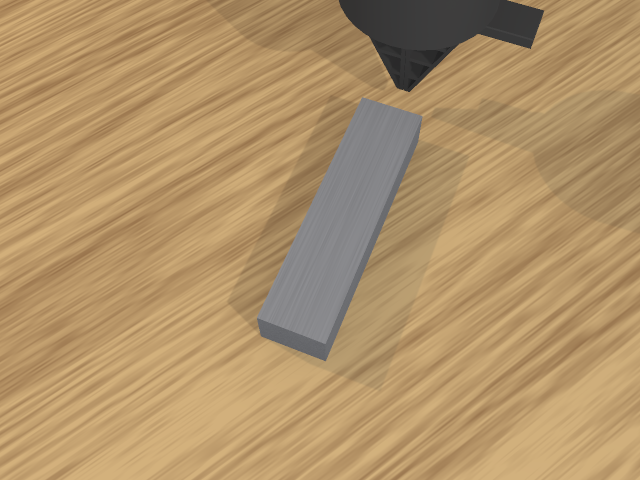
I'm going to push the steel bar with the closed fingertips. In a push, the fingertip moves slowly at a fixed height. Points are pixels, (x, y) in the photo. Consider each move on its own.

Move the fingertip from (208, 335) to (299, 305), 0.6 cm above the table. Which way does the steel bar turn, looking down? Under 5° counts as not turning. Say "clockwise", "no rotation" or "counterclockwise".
counterclockwise

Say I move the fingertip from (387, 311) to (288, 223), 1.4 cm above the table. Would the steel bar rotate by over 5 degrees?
Yes

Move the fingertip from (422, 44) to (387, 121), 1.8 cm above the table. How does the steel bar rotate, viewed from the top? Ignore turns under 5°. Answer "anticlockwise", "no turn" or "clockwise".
no turn

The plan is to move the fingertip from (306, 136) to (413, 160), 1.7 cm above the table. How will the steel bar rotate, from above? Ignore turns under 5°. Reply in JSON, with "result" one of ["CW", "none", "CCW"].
{"result": "CW"}

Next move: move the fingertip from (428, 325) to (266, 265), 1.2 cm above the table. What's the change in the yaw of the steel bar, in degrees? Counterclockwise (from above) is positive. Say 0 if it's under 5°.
-37

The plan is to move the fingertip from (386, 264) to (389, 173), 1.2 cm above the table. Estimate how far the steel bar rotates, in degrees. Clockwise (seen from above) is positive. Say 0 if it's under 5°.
-8

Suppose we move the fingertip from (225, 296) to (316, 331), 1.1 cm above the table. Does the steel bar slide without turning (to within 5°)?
No

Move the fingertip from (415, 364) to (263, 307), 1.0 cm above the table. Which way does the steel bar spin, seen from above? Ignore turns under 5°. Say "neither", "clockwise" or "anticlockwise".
clockwise

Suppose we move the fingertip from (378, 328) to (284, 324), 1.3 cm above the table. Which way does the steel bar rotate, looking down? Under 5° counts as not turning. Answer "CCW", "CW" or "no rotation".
CW

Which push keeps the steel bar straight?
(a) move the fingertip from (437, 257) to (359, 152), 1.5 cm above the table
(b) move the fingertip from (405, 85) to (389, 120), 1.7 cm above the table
(b)
